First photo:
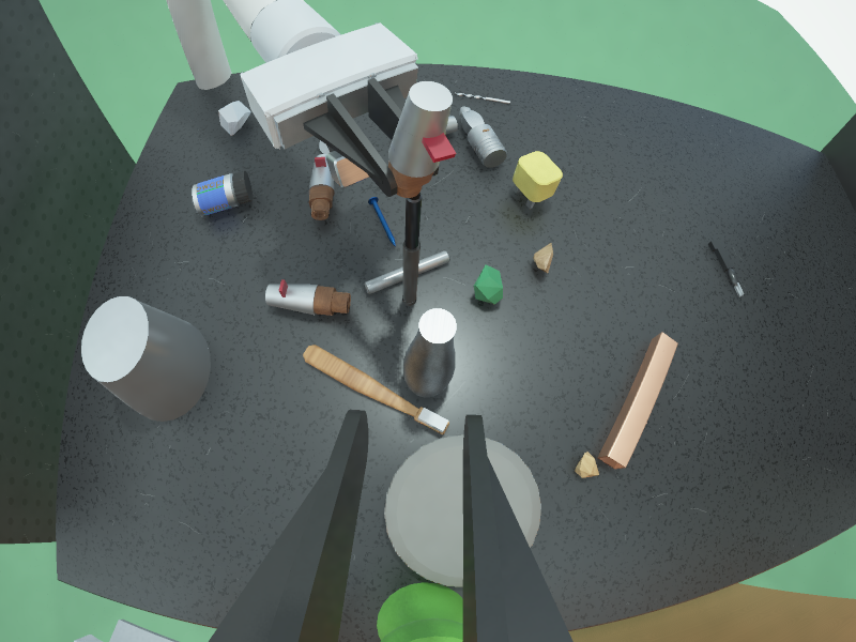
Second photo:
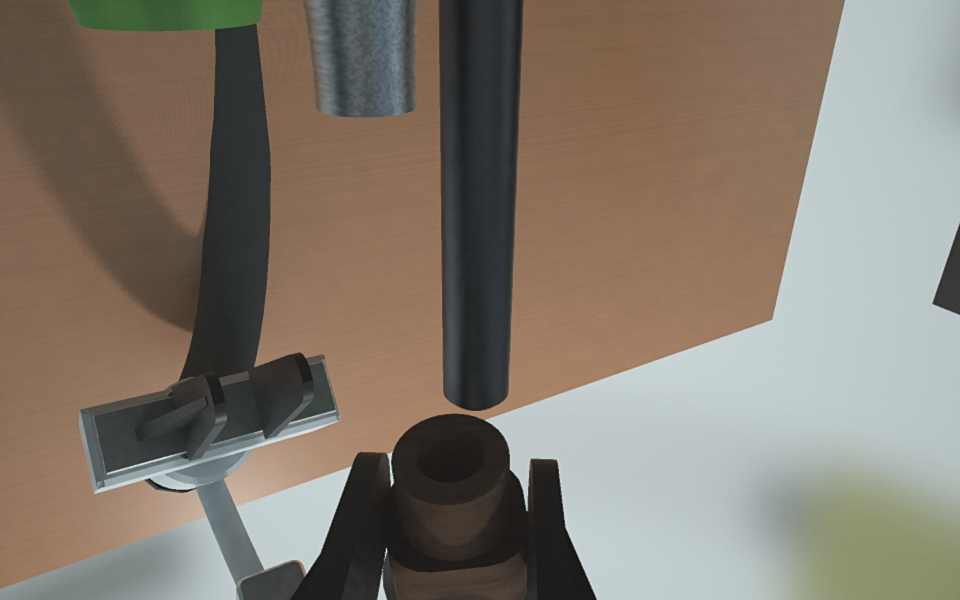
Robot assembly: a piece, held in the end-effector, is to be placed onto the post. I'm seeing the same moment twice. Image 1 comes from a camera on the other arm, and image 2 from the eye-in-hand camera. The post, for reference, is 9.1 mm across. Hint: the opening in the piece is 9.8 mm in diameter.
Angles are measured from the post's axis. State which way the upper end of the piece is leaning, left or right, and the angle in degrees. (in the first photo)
Right, 7.5 degrees

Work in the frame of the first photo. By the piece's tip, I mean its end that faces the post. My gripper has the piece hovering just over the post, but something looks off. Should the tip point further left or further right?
Further right.

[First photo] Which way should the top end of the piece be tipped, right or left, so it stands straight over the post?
It should be tipped left.

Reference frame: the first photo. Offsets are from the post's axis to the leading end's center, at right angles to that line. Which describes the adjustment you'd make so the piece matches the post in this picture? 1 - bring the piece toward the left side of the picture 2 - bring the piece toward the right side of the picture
2

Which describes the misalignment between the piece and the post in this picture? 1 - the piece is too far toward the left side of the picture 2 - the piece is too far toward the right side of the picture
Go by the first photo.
1

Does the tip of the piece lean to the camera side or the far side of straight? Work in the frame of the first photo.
It leans to the far side, by 6.4°.

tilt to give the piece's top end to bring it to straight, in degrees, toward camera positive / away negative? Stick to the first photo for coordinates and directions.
-6.4°

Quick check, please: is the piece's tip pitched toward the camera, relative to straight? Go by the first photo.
No
